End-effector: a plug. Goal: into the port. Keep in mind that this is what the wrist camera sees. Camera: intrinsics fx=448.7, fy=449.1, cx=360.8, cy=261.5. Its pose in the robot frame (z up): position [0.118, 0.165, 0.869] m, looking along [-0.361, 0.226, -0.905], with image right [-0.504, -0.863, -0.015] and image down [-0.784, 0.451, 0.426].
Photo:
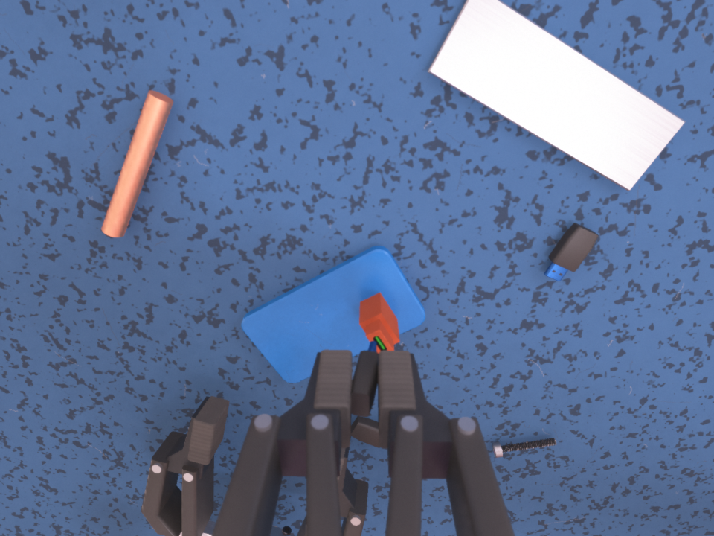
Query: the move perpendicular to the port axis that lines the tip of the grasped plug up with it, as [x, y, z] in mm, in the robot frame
[-11.0, 2.9, 0.0]
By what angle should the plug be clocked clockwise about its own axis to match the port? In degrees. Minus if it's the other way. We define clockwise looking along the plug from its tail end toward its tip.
-31
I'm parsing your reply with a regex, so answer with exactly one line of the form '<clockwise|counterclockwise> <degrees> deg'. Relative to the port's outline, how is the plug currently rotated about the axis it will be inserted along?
clockwise 31 deg
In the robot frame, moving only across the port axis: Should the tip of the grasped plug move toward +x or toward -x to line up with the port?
-x
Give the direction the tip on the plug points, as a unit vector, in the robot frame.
[0.01, -0.20, -0.98]
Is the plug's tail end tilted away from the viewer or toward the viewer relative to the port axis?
Away
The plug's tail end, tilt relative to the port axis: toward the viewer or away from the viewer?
Away
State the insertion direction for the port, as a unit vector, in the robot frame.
[0.00, 0.00, -1.00]
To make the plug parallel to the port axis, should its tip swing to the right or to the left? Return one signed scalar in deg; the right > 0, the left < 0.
-10
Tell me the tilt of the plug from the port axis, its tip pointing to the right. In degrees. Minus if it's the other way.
10
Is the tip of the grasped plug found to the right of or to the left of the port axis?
Left
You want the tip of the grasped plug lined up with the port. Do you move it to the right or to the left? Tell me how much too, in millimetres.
Right, 2.6 mm
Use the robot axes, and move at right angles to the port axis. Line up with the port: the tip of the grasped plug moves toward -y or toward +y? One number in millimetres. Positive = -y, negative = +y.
-2.9
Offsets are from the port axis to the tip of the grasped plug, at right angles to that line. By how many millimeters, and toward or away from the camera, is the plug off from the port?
11.1 mm toward the camera.
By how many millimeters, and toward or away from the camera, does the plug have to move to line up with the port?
11.1 mm away from the camera.
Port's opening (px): [380, 344]
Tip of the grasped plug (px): [373, 349]
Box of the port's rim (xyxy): [373, 336, 387, 352]
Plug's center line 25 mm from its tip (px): [360, 404]
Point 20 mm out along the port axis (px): [381, 377]
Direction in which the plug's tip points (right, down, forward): [0.19, -0.52, 0.84]
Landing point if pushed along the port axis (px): [372, 321]
